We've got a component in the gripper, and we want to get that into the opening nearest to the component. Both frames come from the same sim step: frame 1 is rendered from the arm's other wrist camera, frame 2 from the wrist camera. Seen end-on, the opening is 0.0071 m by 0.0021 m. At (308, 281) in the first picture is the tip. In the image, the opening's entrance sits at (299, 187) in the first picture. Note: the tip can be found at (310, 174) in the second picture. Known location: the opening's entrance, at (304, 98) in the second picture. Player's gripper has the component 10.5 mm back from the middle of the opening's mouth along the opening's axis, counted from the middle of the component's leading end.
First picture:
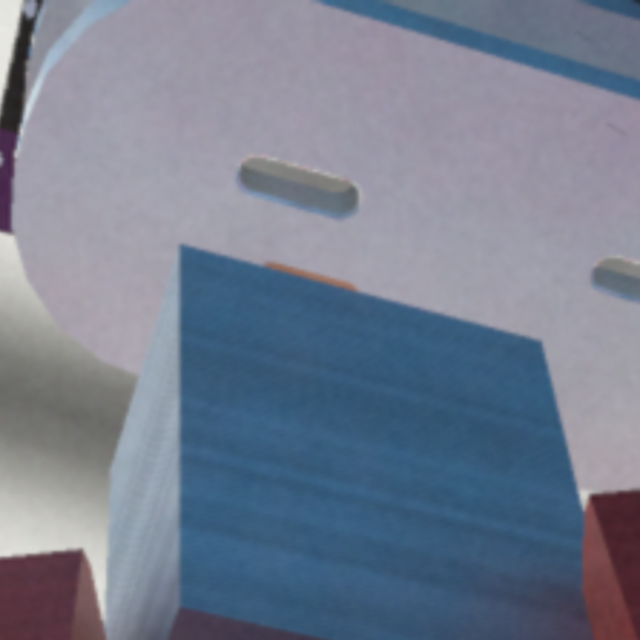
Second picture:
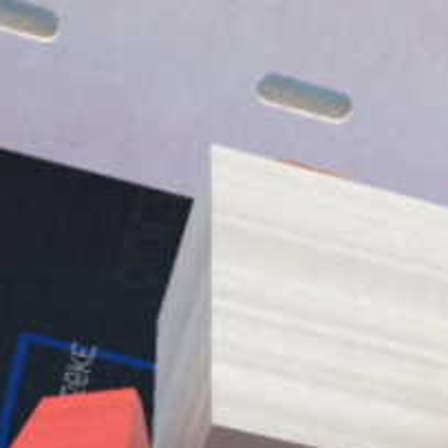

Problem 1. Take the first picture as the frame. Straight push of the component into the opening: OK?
Yes. It's lined up and straight, so push it straight in.

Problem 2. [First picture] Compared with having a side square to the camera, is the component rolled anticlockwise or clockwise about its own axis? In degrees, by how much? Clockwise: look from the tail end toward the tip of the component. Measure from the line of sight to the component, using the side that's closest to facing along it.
23° clockwise

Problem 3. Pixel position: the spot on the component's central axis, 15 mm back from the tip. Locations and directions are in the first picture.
(323, 444)

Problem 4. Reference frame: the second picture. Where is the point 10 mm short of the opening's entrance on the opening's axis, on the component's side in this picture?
(311, 168)

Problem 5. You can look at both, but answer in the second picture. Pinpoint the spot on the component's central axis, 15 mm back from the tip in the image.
(322, 300)

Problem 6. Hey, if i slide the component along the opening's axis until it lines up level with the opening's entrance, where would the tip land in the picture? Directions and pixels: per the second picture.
(303, 100)

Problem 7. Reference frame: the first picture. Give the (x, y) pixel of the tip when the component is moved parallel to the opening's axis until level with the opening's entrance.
(300, 185)
